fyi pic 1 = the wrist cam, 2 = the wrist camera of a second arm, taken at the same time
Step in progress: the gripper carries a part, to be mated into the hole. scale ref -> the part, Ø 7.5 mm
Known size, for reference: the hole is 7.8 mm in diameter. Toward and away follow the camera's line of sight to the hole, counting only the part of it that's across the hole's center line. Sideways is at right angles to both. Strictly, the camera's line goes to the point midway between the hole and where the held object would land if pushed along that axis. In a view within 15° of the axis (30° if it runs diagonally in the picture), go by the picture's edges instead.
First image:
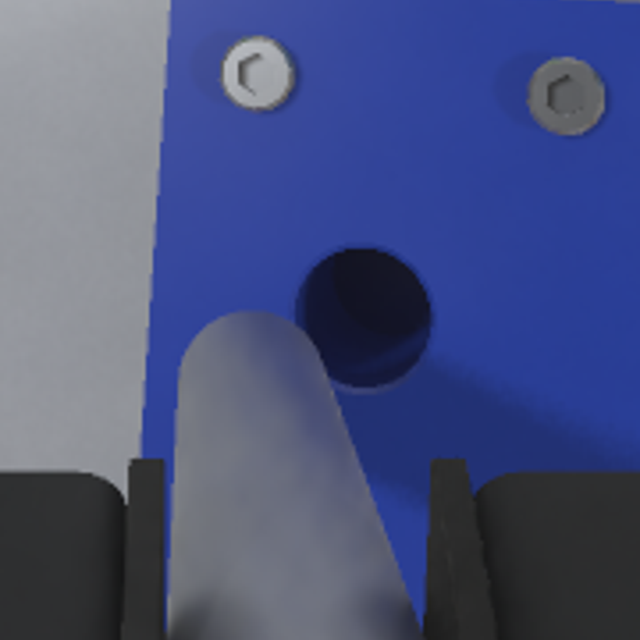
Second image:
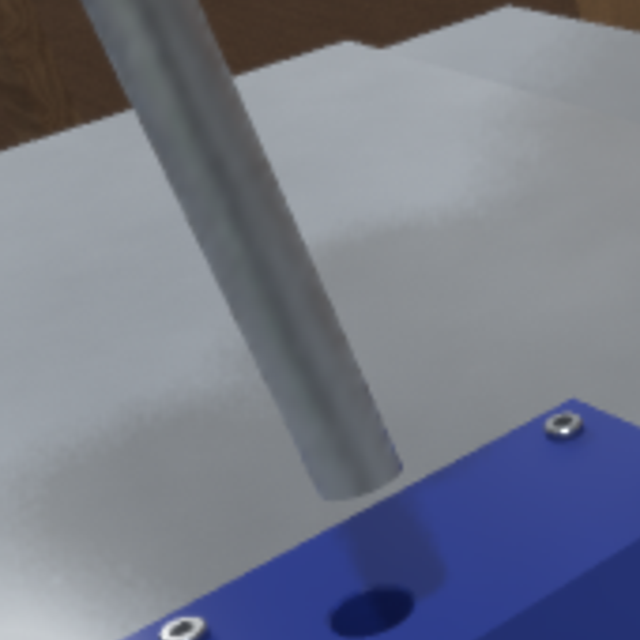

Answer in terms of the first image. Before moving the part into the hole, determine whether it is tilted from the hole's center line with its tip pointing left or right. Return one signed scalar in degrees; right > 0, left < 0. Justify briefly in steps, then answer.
Tip at [252, 385]
30 mm back along its center line: [273, 521]
If it were straight, that would be at [136, 520]
The difference has a component of 135.4 px right
At about 26.85 px/mm, that's 135.4 / 26.85 = 5.0 mm
Its back end leans asin(5.0 / 30) = 10° that way, so its tip points left
Final answer: -10

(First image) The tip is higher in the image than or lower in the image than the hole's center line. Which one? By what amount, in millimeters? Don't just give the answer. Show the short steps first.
Tip at [252, 385], hole at [361, 318]
Gap along the axis ≈ 14.9 mm
Pushed straight in, it lands at [289, 342]
Its miss has a component of 25.3 px down in the image
Scale that way ≈ 17.92 px/mm
Offset = 25.3 / 17.92 = 1.4 mm
Final answer: lower, 1.4 mm

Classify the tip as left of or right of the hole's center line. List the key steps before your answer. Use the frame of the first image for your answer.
Tip at [252, 385], hole at [361, 318]
Gap along the axis ≈ 14.9 mm
Pushed straight in, it lands at [289, 342]
Its miss has a component of 72.7 px left
Scale that way ≈ 17.52 px/mm
Offset = 72.7 / 17.52 = 4.1 mm
Final answer: left
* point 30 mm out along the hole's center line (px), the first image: [297, 413]
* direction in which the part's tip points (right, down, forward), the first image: [0.00, 0.10, 1.00]
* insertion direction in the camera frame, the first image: [0.17, 0.10, 0.98]
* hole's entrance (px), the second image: [371, 610]
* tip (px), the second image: [361, 480]
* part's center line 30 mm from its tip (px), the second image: [199, 129]
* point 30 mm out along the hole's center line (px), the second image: [258, 315]
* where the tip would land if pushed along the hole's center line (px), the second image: [410, 616]
